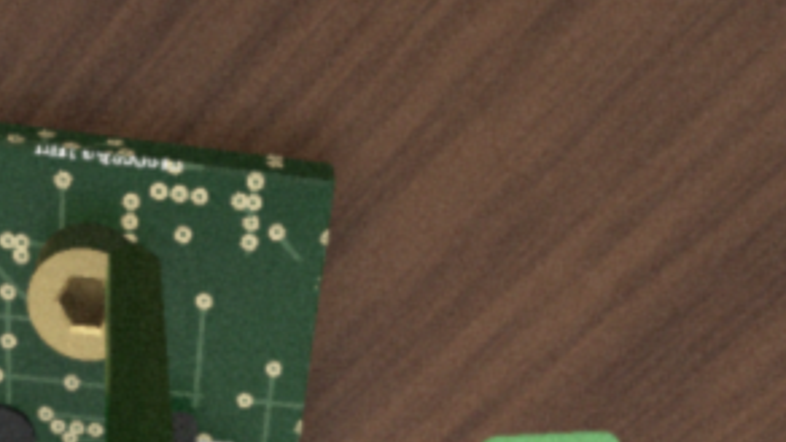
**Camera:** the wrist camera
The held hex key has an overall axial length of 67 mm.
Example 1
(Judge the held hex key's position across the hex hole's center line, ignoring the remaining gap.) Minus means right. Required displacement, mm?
3 mm
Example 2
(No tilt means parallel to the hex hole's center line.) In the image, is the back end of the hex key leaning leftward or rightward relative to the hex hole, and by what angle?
Rightward, 4°
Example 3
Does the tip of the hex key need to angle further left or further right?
Further right
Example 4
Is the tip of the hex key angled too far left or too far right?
Too far left
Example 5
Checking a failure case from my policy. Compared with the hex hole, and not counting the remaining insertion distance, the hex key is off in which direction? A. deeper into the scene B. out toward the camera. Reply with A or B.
B
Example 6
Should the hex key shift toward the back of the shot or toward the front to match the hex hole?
Toward the back
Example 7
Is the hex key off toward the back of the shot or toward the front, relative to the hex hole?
Toward the front
